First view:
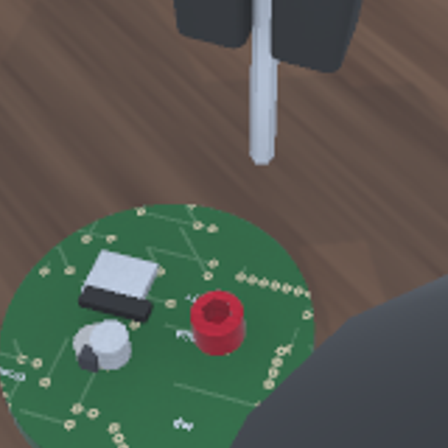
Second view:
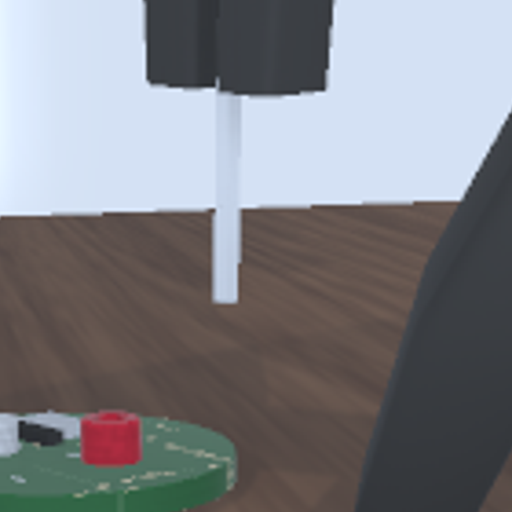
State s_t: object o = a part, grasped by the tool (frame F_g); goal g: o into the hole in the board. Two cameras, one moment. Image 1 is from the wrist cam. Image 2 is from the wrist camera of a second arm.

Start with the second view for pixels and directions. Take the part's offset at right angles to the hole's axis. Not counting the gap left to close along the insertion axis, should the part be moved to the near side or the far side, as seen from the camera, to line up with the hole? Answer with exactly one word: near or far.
near
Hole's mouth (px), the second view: (110, 417)
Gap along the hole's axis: 12 mm
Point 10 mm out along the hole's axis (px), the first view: (211, 267)
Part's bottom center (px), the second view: (225, 300)
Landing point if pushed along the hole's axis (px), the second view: (226, 396)

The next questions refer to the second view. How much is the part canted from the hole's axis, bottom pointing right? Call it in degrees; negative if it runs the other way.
-1.1
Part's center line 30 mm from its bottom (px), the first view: (266, 8)
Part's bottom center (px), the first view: (262, 155)
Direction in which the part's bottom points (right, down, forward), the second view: [0.02, 0.97, 0.25]
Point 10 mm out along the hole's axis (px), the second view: (109, 334)

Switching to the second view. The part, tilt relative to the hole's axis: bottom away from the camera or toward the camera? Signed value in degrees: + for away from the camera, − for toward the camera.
+5.5

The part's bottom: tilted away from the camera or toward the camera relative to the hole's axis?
Away

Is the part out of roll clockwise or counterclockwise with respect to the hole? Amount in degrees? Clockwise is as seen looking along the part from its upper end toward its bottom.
Unclear from this view: probably between 7.0 degrees clockwise and 24.0 degrees counterclockwise. I'd look again from closer, or from another side.
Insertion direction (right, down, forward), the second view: [0.03, 0.99, 0.15]
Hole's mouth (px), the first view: (216, 311)
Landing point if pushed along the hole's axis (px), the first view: (265, 210)
